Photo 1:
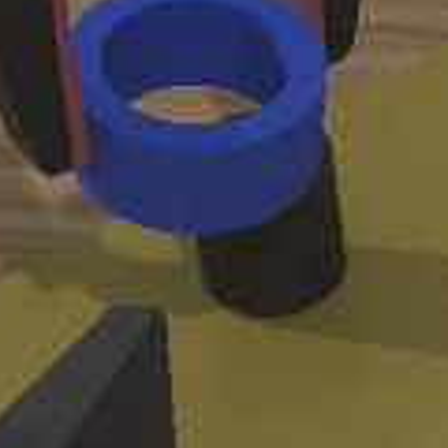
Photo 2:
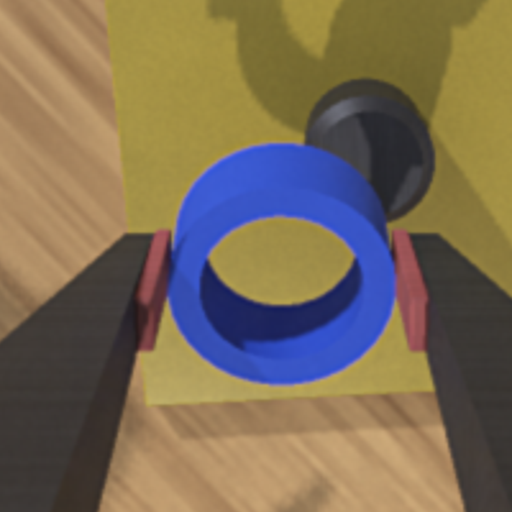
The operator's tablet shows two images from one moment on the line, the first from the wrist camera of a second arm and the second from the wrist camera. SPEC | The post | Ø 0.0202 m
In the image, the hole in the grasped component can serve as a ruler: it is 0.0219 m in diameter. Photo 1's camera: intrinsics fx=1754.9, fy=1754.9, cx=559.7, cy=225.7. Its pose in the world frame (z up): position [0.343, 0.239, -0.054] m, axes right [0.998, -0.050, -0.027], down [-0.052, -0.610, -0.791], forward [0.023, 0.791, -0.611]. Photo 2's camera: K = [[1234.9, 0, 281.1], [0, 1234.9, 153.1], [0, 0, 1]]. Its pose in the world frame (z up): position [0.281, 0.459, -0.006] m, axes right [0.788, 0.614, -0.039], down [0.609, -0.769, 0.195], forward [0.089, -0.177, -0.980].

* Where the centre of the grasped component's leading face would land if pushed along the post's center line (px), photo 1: (208, 213)
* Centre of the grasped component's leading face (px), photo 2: (281, 239)
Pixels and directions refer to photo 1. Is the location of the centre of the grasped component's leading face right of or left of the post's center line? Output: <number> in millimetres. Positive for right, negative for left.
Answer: -7.4
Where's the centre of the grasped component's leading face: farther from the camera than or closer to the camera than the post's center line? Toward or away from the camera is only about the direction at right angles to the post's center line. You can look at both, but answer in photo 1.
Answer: Closer
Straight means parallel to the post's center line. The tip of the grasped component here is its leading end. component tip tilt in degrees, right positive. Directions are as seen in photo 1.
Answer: -8
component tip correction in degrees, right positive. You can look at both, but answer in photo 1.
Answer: 8
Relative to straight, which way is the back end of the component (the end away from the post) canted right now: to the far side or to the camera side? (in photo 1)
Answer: Camera side
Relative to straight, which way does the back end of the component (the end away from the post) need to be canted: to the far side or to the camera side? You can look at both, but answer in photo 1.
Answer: Far side
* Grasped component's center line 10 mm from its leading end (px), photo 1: (196, 85)
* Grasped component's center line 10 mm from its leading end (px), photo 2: (281, 274)
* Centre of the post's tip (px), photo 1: (255, 144)
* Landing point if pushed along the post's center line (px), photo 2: (284, 221)
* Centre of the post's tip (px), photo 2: (369, 164)
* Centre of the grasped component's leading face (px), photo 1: (196, 145)
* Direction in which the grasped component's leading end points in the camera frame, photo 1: [-0.15, 0.68, 0.71]
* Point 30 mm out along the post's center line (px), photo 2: (376, 212)
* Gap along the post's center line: 10.3 mm
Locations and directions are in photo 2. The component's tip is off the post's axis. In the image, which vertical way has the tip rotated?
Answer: Up
